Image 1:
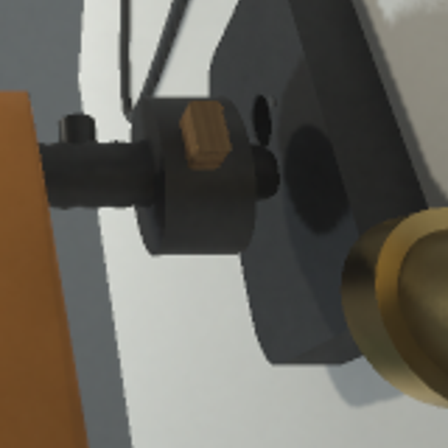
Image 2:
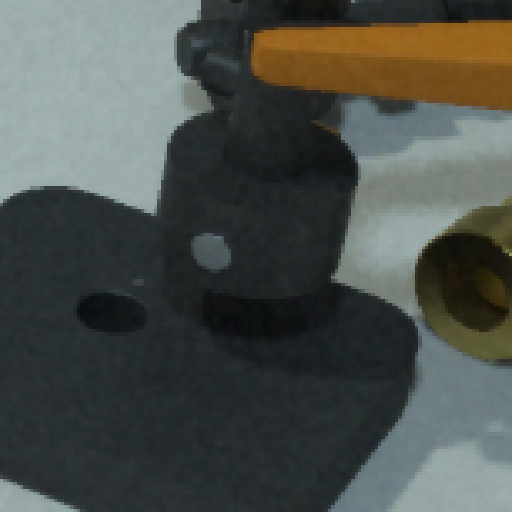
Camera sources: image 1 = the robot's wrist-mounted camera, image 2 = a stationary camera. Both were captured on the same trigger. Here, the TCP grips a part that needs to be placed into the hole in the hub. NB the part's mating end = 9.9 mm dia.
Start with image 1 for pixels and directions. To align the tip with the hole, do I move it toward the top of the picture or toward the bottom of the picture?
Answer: Up
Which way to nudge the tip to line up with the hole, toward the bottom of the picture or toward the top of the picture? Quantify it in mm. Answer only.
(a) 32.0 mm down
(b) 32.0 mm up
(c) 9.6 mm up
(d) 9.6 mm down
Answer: c
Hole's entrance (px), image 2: [112, 311]
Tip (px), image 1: [270, 172]
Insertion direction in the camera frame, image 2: [-0.03, 0.76, 0.65]
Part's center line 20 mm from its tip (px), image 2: [260, 175]
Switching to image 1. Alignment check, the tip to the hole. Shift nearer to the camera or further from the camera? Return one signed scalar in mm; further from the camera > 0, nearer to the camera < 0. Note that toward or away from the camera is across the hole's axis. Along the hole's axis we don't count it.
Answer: 15.4
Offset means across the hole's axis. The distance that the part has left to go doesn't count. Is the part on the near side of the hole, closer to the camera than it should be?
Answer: Yes
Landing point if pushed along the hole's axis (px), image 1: [295, 172]
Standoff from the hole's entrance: 4.6 mm
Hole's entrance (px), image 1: [260, 121]
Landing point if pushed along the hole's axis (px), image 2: [233, 312]
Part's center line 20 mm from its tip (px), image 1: [161, 173]
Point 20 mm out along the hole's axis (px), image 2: [127, 201]
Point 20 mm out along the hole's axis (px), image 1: [163, 120]
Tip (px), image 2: [237, 287]
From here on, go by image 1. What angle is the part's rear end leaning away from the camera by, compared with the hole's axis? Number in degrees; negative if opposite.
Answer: -1
